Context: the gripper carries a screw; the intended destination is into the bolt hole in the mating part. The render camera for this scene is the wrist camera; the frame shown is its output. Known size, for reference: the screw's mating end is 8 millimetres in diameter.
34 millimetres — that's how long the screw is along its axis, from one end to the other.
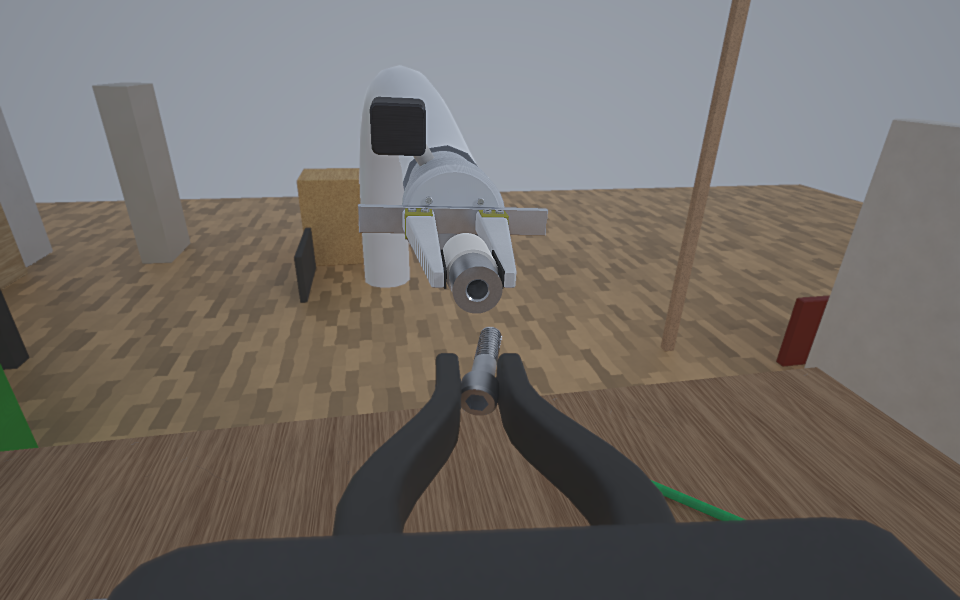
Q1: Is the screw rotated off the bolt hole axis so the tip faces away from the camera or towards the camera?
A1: towards

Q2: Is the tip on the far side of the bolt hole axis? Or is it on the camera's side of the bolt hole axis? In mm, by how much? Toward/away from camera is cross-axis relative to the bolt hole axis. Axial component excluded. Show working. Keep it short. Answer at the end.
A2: Tip at [491, 335], bolt hole at [477, 290]
Gap along the axis ≈ 39.7 mm
Pushed straight in, it lands at [476, 294]
Its miss has a component of 3.3 px away from the camera
Scale that way ≈ 2.14 px/mm
Offset = 3.3 / 2.14 = 1.5 mm
So: far side, 1.5 mm

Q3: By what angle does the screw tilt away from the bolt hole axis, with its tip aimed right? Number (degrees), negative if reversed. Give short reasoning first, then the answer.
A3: Tip at [491, 335]
30 mm back along its center line: [479, 392]
If it were straight, that would be at [506, 378]
The difference has a component of 30.5 px left
At about 3.26 px/mm, that's 30.5 / 3.26 = 9.4 mm
Its back end leans asin(9.4 / 30) = 18° that way, so its tip points right
So: 18
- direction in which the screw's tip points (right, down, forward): [0.14, -0.53, 0.83]
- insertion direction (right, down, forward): [-0.13, -0.38, 0.91]
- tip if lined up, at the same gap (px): [492, 330]
